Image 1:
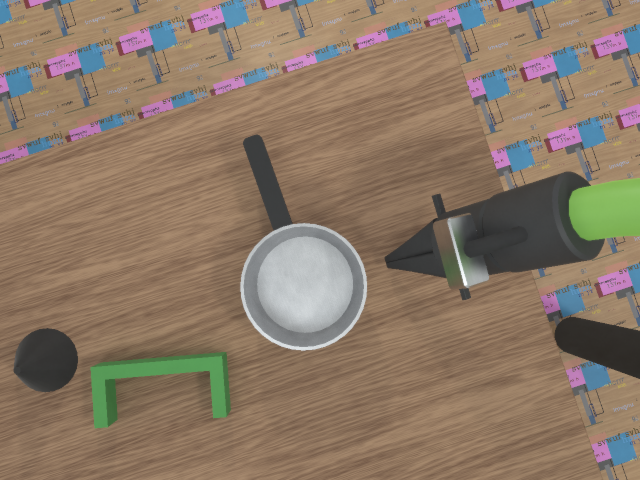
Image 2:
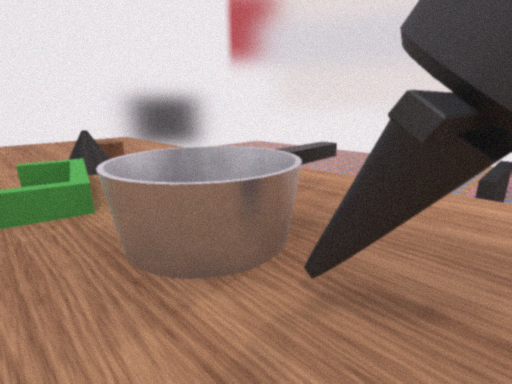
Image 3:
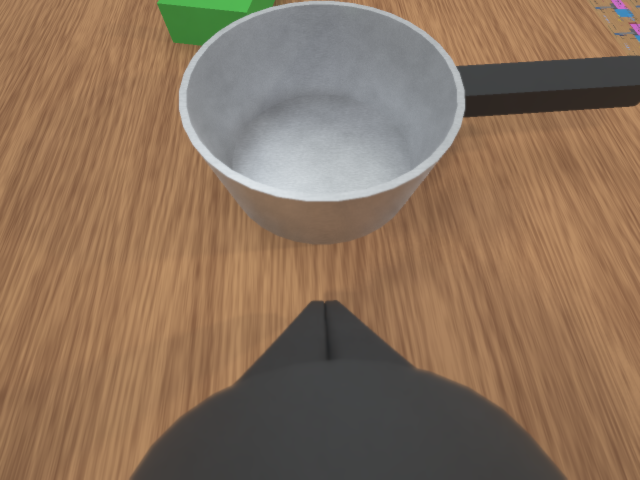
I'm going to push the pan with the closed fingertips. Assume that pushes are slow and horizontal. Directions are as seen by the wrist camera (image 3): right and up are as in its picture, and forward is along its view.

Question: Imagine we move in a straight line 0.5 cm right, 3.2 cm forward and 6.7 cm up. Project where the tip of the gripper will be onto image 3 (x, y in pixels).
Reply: [331, 178]

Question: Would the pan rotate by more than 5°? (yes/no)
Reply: no
